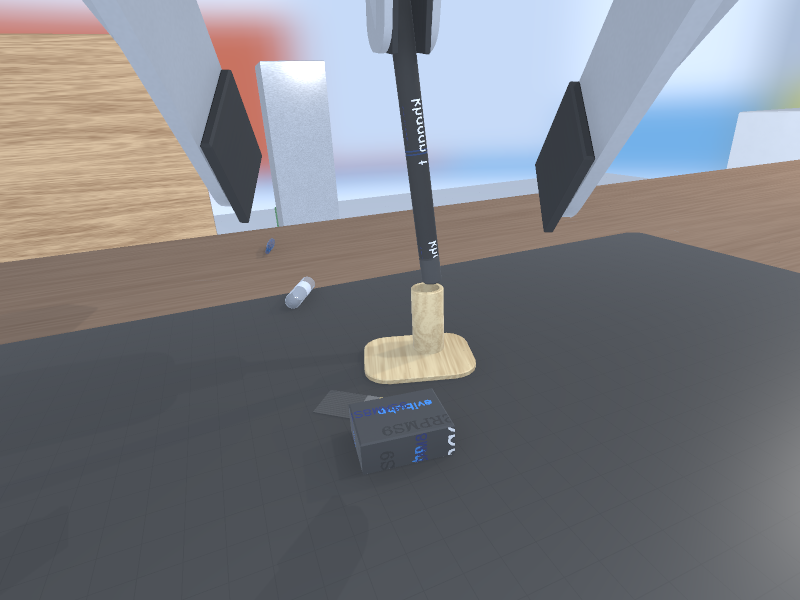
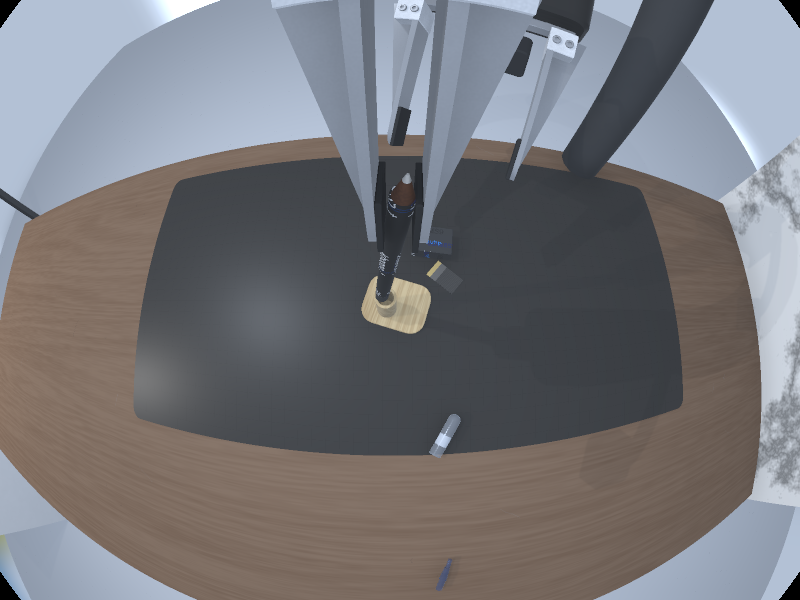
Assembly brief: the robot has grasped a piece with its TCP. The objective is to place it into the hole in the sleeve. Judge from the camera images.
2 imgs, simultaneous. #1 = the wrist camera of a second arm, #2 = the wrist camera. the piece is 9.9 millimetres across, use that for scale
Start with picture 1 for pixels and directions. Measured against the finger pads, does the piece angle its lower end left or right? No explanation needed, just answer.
Right

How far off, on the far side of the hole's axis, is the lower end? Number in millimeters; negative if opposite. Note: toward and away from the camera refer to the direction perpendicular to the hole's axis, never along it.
0.6

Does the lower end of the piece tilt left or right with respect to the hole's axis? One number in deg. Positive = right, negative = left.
5

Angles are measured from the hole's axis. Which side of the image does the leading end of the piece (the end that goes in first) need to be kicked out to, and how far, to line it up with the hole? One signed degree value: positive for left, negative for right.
5°

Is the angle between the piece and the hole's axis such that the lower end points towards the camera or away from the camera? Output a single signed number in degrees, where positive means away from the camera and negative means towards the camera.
2

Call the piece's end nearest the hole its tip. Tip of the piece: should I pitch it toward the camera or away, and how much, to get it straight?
Toward, 2°
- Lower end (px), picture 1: [432, 281]
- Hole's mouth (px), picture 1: [427, 287]
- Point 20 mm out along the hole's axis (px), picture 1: [426, 249]
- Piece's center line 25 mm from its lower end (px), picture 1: [426, 233]
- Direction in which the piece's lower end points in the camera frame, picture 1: [0.14, 0.90, 0.41]
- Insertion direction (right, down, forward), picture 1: [0.05, 0.92, 0.38]
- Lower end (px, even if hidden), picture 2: [381, 295]
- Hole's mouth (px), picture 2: [385, 297]
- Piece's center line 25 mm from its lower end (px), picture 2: [384, 285]
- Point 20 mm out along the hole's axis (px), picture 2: [384, 289]
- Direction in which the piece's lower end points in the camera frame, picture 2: [-0.11, 0.25, 0.96]
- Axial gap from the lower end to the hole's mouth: 3.0 mm
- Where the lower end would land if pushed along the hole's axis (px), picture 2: [382, 296]
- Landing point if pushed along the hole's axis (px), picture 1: [432, 287]

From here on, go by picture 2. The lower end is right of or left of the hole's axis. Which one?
Left

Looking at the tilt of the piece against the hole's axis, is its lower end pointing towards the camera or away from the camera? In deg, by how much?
1 degree away

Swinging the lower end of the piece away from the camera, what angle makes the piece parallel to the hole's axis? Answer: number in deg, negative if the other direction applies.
-1
